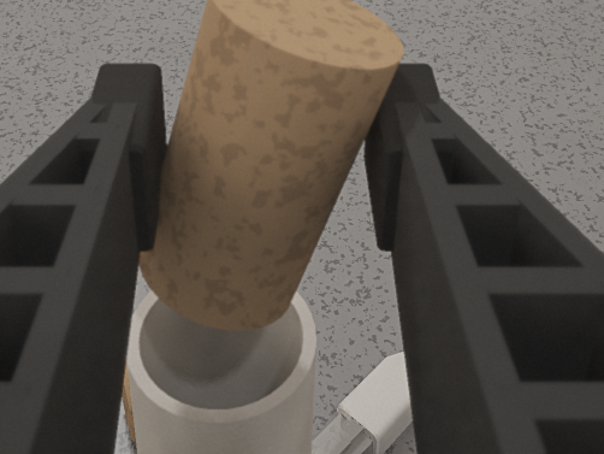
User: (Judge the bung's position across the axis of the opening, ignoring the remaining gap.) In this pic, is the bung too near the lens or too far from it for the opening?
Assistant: Too near
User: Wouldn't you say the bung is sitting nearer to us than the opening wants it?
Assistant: Yes
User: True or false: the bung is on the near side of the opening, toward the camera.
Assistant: True
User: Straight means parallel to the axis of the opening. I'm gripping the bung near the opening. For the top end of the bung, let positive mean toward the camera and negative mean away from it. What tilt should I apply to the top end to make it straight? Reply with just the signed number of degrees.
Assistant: 7
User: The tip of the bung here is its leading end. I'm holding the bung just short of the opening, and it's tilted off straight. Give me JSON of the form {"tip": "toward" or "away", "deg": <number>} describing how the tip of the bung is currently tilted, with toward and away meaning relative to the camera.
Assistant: {"tip": "toward", "deg": 7}
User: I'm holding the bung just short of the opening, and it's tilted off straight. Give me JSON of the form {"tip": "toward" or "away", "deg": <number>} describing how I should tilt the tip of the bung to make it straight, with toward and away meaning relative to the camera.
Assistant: {"tip": "away", "deg": 7}
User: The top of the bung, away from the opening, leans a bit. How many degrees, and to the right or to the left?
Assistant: 18° to the right
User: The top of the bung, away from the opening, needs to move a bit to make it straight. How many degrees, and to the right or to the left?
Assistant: 18° to the left
